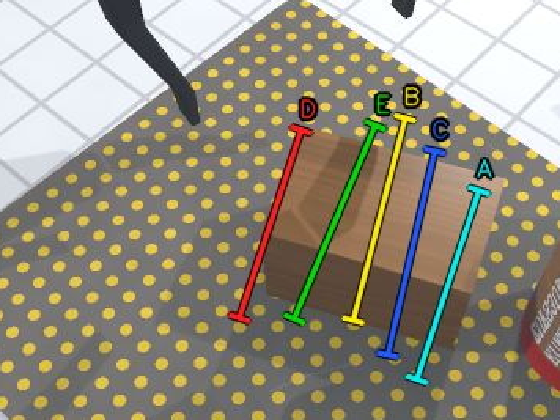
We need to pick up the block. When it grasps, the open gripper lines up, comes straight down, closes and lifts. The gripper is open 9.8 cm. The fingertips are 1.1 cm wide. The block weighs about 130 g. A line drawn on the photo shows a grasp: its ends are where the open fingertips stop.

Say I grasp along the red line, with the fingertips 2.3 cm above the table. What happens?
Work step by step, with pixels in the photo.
Open fingertips: (239, 317) and (301, 130)
Way in: clear.
The fingers overlap it by 2.5 cm from their tips.
They meet a corner or a slope.
That's too steep for friction to hold.
Answer: It slips out as the fingers close.
